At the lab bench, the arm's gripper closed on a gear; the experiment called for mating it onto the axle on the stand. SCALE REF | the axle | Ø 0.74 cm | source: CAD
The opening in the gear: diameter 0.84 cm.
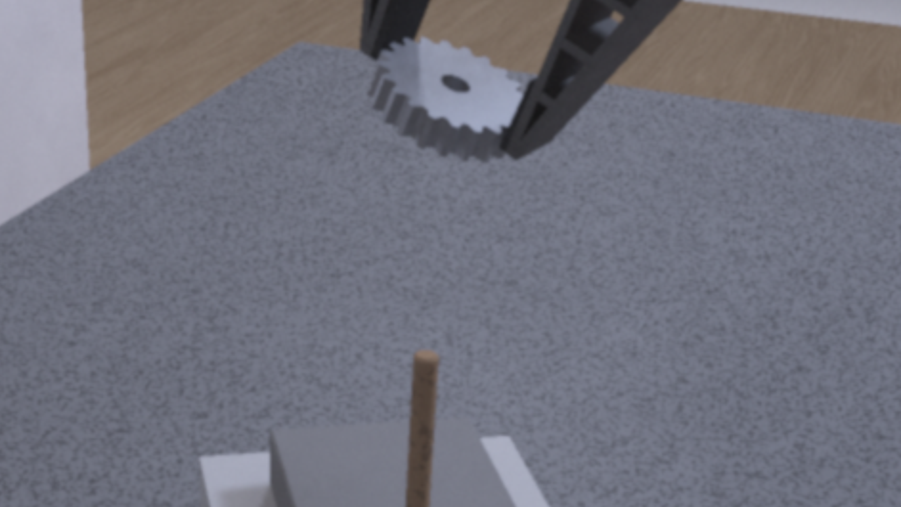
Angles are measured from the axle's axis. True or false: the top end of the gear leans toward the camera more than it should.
True

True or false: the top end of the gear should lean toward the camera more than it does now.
False

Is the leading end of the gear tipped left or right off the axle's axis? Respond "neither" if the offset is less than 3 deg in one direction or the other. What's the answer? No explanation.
Left

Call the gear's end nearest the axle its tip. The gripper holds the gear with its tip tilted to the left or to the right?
The tip is tilted to the left.

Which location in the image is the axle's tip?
[426, 354]

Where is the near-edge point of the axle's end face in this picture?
[426, 358]

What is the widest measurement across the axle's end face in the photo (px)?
20

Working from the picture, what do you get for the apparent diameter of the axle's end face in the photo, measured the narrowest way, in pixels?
9

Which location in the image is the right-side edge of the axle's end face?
[436, 354]

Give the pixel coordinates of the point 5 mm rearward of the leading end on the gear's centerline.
[449, 97]

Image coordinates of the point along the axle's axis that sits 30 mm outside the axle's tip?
[431, 256]

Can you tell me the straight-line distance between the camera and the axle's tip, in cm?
47.5 cm

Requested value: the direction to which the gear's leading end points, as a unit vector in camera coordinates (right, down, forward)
[-0.29, 0.70, 0.65]

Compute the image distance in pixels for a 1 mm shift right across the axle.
3.5

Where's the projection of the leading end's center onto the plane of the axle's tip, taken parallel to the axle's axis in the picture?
[428, 352]

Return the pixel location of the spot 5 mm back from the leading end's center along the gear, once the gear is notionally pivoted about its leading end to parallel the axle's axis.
[443, 95]
